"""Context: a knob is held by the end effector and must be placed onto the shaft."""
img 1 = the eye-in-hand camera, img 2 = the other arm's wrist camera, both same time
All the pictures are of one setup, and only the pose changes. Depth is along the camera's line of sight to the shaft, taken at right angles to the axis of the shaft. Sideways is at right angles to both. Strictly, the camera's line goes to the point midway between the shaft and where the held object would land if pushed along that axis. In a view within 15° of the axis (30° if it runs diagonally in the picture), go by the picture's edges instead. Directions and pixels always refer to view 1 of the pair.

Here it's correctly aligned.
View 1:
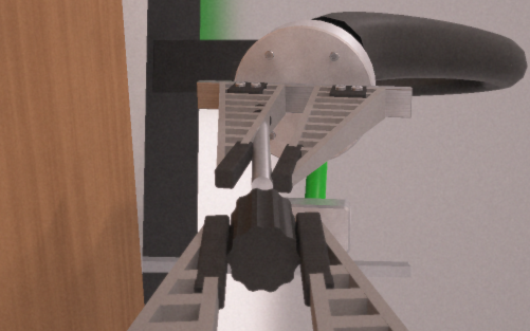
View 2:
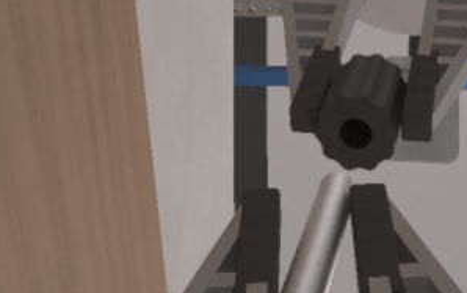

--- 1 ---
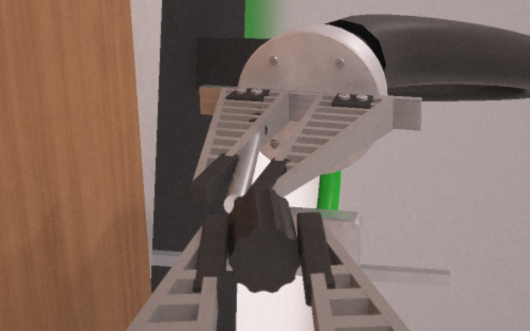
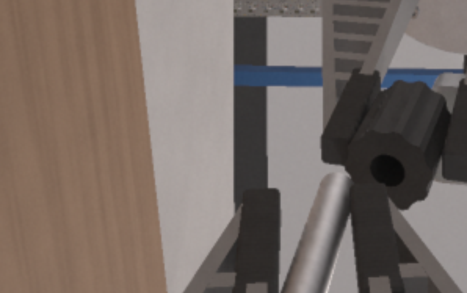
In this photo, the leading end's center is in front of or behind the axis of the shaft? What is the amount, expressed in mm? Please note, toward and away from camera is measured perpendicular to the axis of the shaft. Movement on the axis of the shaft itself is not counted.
In front, 2.8 mm

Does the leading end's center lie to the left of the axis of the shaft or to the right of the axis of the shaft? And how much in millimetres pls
Right, 8.0 mm

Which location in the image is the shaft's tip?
[235, 205]

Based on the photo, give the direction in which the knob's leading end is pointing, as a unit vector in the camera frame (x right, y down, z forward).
[-0.08, -0.21, 0.97]

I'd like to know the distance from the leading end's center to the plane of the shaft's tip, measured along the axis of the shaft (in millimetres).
9.1 mm

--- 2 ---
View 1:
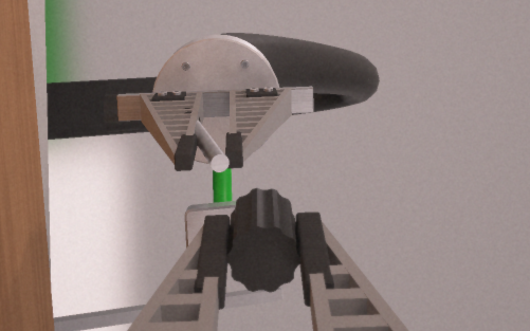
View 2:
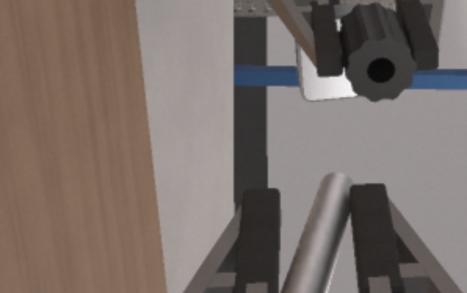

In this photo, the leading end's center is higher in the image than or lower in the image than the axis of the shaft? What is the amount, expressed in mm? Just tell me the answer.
0.0 mm

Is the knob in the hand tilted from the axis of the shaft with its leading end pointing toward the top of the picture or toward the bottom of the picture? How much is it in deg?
Up, 4.1°

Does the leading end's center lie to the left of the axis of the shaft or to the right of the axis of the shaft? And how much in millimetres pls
Right, 1.2 mm

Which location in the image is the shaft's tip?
[220, 163]

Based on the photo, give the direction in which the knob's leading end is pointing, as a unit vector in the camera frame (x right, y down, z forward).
[-0.03, -0.18, 0.98]

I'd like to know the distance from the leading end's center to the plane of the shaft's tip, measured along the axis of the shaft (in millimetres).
52.8 mm

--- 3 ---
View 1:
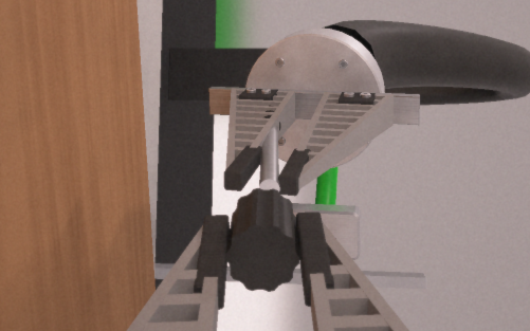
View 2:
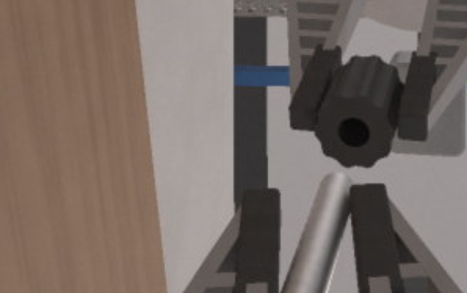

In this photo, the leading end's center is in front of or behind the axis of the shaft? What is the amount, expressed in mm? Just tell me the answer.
In front, 2.7 mm

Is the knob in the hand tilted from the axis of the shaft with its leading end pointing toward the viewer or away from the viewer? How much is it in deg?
0.0°

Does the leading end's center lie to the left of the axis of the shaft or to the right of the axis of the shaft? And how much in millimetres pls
Left, 1.4 mm

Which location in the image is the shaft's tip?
[269, 189]

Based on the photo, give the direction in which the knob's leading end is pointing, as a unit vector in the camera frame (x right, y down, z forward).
[0.00, -0.16, 0.99]

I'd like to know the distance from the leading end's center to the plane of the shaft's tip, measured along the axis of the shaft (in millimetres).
26.0 mm

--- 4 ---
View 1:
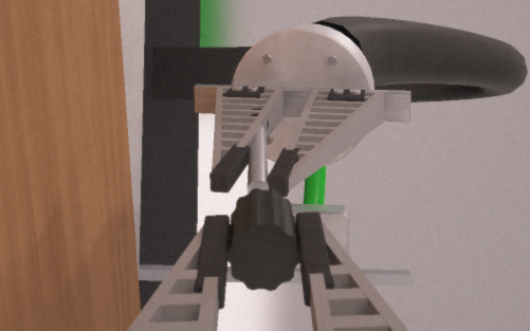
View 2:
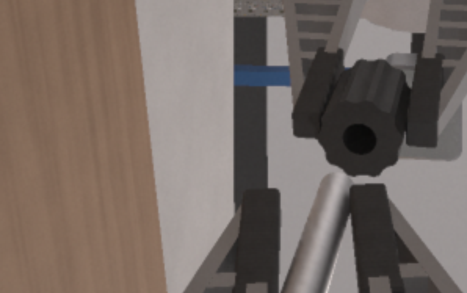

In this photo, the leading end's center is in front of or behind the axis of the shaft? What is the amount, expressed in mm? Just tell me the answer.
Behind, 0.5 mm

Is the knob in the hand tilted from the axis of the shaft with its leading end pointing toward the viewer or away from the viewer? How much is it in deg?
Away, 1.1°

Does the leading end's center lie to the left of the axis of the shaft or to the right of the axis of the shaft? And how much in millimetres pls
Right, 1.4 mm

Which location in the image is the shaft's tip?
[257, 190]

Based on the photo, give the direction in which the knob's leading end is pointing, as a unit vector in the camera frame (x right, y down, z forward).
[-0.03, -0.15, 0.99]

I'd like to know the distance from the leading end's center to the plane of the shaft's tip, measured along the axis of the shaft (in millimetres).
17.8 mm

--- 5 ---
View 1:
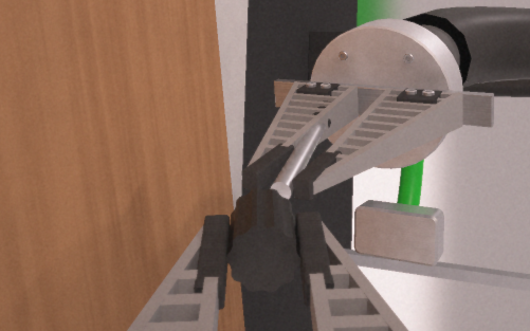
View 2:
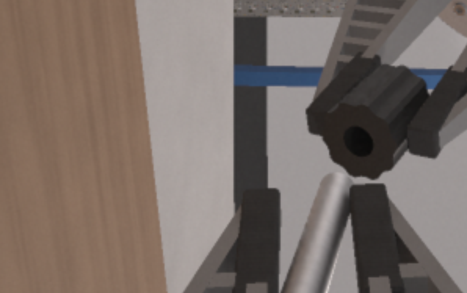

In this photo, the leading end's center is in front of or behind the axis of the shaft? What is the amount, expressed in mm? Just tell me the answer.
In front, 2.3 mm

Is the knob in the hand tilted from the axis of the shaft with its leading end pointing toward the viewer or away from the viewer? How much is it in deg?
Away, 8.9°

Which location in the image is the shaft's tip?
[280, 191]

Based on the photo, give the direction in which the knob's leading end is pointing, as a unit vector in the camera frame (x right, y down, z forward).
[-0.03, -0.18, 0.98]

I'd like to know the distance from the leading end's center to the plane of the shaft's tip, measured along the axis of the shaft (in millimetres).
21.8 mm
